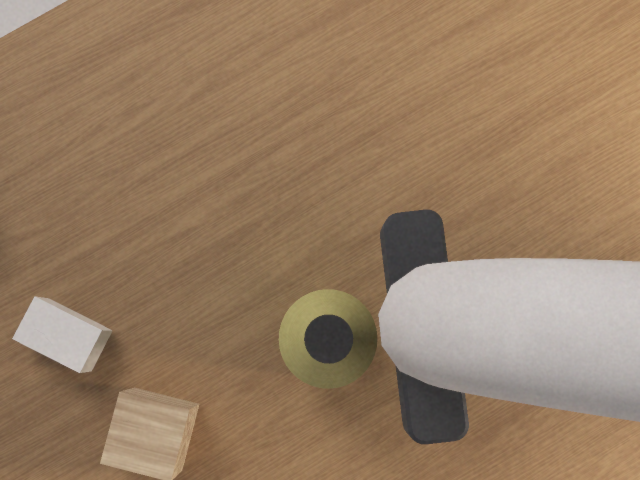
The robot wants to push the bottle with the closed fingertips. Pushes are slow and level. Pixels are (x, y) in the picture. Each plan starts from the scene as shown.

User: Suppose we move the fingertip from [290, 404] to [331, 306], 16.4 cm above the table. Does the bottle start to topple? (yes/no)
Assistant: yes

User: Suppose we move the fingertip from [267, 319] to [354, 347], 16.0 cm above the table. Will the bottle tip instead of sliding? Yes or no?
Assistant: Yes
